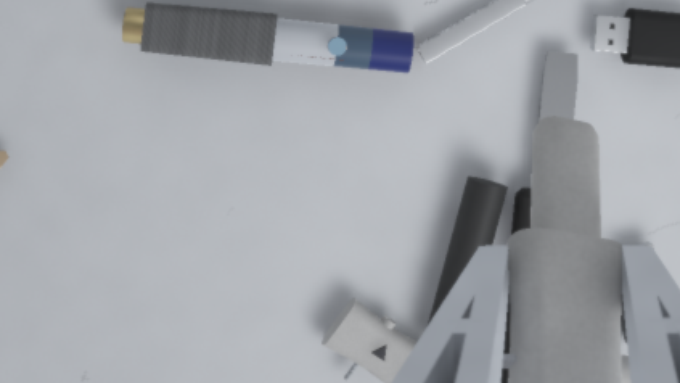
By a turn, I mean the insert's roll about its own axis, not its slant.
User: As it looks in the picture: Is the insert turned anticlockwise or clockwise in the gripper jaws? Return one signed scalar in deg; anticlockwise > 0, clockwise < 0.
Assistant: -21
